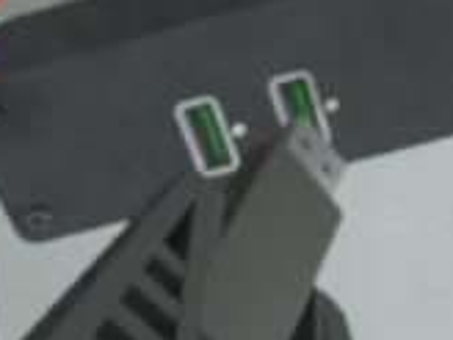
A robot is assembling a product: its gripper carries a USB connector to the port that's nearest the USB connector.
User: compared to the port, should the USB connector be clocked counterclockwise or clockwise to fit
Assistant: clockwise
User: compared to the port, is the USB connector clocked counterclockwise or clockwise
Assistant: counterclockwise
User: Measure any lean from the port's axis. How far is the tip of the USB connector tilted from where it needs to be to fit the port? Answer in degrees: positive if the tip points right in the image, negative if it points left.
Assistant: +17.2°
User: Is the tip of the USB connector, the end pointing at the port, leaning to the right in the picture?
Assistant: Yes
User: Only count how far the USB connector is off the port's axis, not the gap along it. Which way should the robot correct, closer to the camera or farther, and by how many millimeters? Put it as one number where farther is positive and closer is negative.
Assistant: -2 mm
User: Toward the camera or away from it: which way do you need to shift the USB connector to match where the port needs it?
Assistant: Toward
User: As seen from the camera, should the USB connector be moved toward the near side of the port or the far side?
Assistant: near
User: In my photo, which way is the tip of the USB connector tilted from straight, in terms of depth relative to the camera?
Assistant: Toward the camera
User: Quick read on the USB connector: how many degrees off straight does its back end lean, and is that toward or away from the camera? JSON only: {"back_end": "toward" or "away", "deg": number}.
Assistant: {"back_end": "away", "deg": 3.4}
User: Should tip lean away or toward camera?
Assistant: away
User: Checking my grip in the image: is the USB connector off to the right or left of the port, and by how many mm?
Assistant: Right, 2 mm
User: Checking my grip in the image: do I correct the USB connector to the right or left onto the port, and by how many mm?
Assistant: Left, 2 mm
